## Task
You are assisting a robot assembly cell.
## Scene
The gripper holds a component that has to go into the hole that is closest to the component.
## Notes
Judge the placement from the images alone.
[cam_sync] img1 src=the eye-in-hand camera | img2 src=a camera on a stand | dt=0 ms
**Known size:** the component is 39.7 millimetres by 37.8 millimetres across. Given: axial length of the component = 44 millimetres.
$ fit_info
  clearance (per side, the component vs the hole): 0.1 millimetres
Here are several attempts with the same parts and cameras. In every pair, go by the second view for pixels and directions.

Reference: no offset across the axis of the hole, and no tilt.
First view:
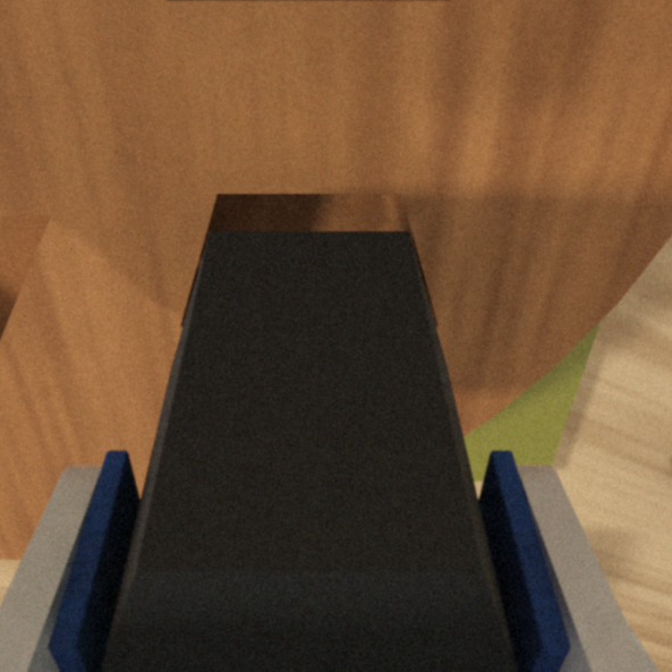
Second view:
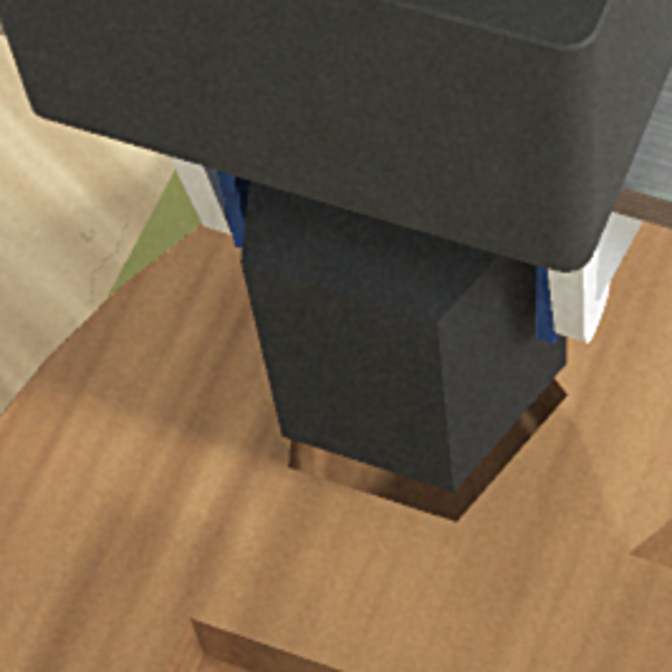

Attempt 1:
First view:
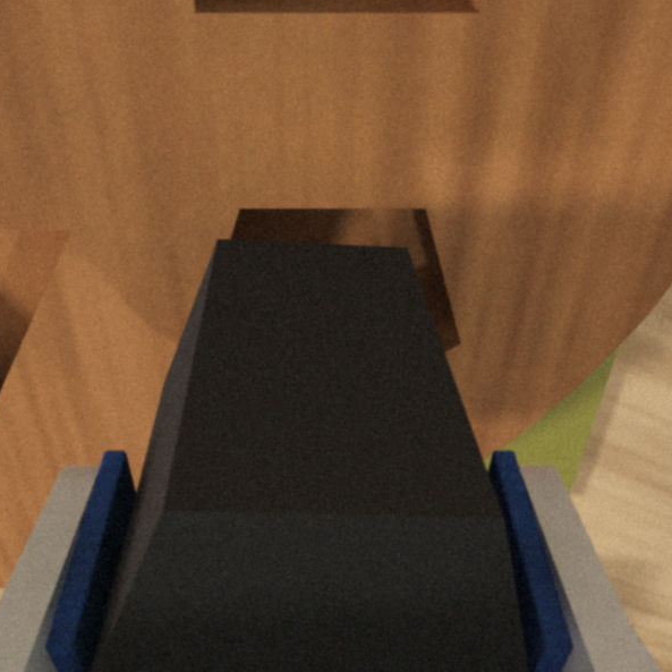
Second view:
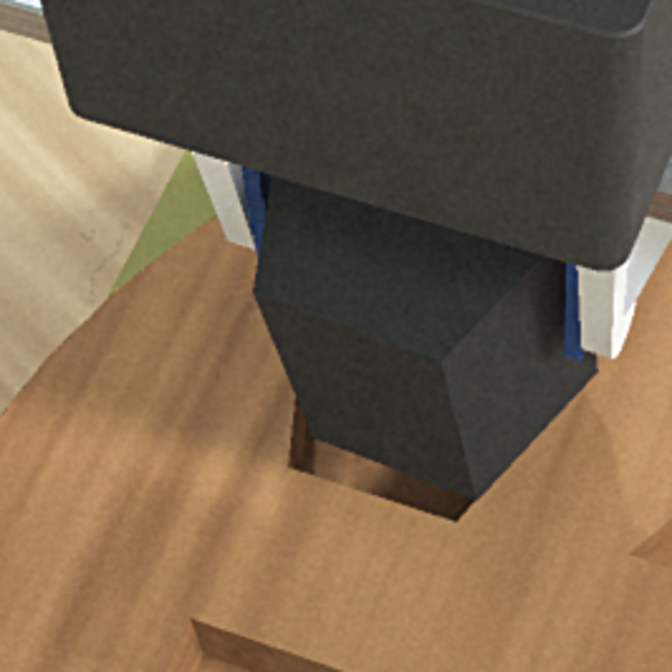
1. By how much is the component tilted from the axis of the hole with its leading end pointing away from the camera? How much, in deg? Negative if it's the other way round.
4
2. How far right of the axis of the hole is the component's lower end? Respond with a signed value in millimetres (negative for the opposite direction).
4.4
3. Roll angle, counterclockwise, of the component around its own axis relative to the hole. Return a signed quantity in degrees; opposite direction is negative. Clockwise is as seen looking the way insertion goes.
-4
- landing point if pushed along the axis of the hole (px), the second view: (448, 385)
